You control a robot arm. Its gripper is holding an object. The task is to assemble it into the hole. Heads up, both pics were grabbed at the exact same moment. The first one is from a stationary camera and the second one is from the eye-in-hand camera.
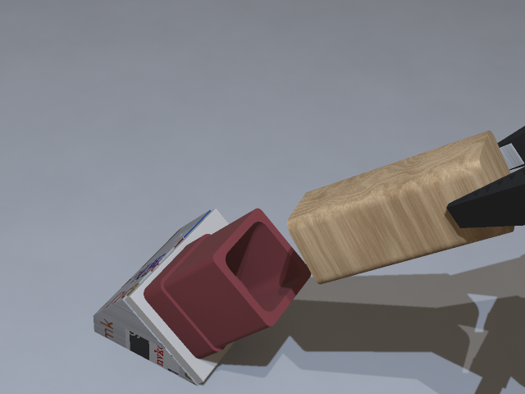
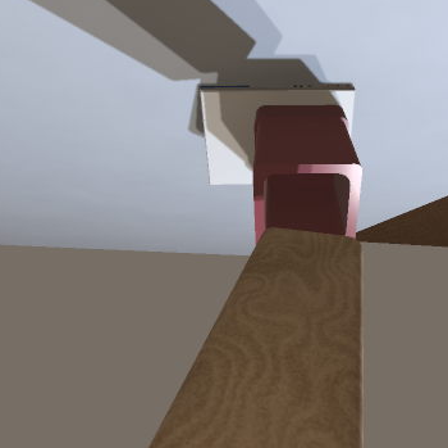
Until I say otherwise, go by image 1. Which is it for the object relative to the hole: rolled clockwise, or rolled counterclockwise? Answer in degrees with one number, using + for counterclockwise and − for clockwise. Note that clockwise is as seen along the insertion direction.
-1
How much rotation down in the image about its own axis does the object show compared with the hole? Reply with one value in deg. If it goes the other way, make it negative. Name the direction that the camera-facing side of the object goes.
-1
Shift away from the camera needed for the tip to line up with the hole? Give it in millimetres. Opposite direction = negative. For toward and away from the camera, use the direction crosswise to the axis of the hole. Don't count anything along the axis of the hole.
-1.4
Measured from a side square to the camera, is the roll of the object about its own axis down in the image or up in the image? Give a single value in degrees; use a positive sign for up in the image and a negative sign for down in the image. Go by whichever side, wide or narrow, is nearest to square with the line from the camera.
-23
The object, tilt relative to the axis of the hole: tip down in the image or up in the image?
Up
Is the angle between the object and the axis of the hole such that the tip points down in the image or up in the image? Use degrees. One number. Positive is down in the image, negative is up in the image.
-8
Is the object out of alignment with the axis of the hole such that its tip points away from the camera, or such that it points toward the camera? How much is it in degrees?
Toward, 15 degrees
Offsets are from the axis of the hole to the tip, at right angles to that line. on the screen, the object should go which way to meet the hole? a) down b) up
a
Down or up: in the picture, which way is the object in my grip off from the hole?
up
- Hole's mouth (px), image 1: [264, 265]
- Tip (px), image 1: [314, 237]
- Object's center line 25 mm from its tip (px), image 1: [355, 224]
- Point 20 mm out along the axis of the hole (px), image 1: [286, 254]
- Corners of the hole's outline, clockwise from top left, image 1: [259, 217], [304, 271], [269, 316], [221, 259]
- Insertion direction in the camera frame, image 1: [-0.61, 0.36, 0.71]
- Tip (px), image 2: [308, 277]
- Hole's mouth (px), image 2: [306, 209]
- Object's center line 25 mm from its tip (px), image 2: [298, 320]
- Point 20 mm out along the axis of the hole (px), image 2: [309, 237]
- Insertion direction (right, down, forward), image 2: [0.00, -0.45, 0.90]
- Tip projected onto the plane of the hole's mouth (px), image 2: [302, 211]
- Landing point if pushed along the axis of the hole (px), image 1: [264, 262]
